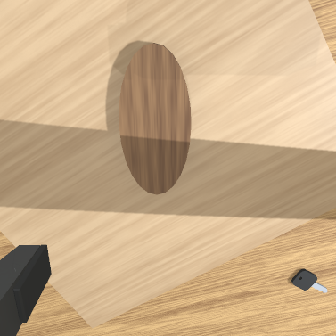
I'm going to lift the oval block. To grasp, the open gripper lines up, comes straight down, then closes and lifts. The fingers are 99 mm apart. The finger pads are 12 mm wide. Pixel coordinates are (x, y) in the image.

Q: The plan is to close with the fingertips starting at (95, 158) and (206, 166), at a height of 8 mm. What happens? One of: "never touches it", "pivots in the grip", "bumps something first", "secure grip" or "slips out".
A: secure grip
